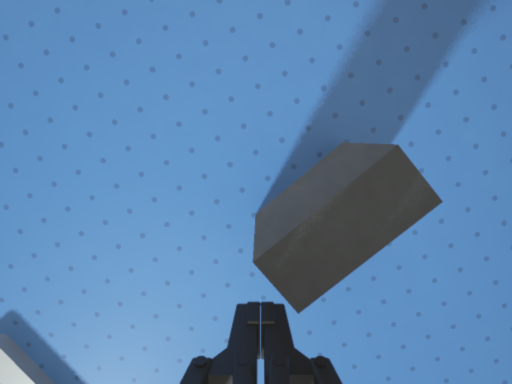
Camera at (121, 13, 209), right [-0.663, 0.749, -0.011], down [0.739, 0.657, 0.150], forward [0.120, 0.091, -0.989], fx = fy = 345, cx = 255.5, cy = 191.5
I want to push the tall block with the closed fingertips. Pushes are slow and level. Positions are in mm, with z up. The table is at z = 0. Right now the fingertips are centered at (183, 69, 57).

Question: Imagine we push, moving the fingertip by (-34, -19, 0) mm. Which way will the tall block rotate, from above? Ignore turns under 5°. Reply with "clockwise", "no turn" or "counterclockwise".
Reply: clockwise

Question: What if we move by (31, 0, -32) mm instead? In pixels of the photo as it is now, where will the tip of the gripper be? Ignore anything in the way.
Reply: (225, 326)

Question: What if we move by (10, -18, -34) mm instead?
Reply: (225, 279)

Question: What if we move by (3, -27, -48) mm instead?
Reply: (223, 253)

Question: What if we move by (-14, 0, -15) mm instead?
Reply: (278, 284)
